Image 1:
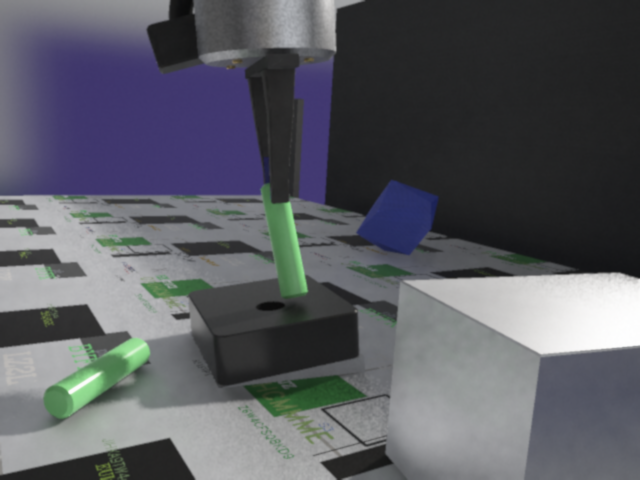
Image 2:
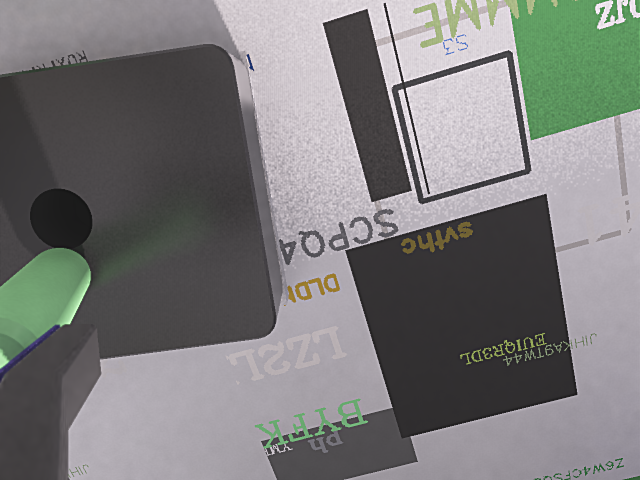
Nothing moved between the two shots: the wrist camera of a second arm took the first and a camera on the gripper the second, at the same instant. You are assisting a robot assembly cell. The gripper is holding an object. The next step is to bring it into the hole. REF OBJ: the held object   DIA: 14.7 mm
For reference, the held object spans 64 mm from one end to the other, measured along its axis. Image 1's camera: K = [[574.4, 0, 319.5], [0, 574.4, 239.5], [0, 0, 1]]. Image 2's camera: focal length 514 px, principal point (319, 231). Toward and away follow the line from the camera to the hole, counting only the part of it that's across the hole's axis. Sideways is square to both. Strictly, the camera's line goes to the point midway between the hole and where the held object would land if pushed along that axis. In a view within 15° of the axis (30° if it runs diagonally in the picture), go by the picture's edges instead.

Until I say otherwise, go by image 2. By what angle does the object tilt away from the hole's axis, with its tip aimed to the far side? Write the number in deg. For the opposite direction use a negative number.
18
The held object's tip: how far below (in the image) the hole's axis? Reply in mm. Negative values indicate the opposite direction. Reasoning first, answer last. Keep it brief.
Tip at (60, 274), hole at (61, 219)
Gap along the axis ≈ 3.4 mm
Pushed straight in, it lands at (66, 270)
Its miss has a component of 48.6 px toward the bottom of the picture
Scale that way ≈ 3.9 px/mm
Offset = 48.6 / 3.9 = 12.5 mm
So: 12.5
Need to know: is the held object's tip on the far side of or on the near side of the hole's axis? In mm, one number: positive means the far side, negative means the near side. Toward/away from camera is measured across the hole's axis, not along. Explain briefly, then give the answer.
Image 2: tip at (60, 274), hole at (61, 219)
Image 1: tip at (295, 297), hole at (270, 306)
Let g be the gap along the axis, d the offset away from image 2's camera, and s the offset downward in image 2
s ≈ 12.5 mm
In image 2 it looks 6.2 mm out along the axis: 0.48 g + 0.87 d - 0.08 s = 6.2
In image 1 it looks 3.8 mm out along the axis: 0.95 g - 0.27 d + 0.18 s = 3.8
Solving: g = 3.4 mm, d = 6.4 mm
So: 6.4
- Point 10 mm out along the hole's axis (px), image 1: (269, 288)
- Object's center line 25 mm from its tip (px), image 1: (286, 252)
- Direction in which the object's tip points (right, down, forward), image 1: [0.20, 0.98, -0.07]
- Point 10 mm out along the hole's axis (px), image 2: (40, 227)
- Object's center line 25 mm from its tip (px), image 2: (41, 299)
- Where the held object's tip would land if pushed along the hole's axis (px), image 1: (295, 303)
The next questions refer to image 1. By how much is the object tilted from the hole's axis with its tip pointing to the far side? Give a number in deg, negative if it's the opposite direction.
-17
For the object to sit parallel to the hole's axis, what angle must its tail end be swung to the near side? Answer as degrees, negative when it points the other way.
17
